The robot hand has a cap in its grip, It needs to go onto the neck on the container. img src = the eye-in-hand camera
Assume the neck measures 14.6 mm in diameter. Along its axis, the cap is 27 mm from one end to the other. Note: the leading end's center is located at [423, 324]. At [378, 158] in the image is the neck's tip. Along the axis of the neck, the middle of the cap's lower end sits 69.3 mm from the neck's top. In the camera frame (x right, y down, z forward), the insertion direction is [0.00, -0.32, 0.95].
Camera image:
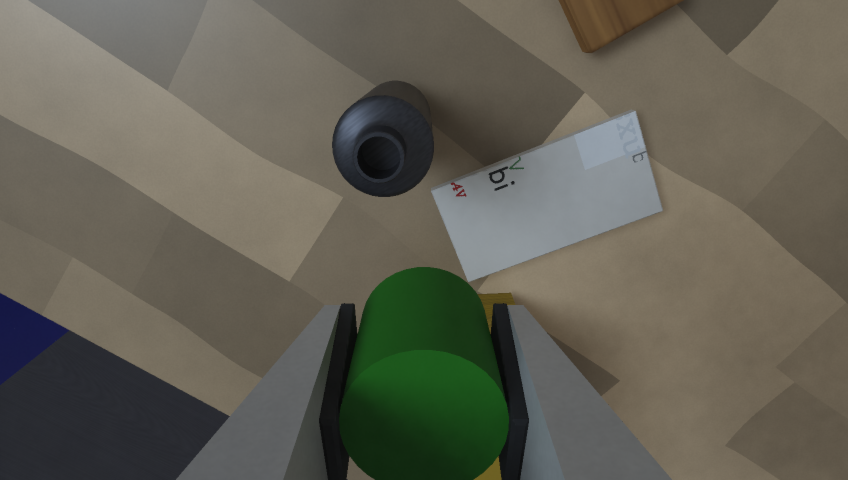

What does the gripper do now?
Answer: Shift the cap 12.5 mm left and 15.5 mm up in the image. Then slide it straight on.
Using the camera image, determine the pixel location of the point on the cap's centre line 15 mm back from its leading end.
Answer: [423, 372]
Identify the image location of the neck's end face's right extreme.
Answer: [405, 158]
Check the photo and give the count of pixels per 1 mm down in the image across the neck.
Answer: 3.6
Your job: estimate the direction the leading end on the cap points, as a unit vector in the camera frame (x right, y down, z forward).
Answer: [0.00, -0.32, 0.95]
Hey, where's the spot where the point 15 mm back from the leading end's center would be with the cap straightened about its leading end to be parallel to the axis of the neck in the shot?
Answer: [423, 372]
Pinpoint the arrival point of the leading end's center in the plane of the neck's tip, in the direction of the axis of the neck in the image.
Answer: [423, 211]
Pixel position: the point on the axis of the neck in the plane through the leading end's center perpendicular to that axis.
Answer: [345, 237]
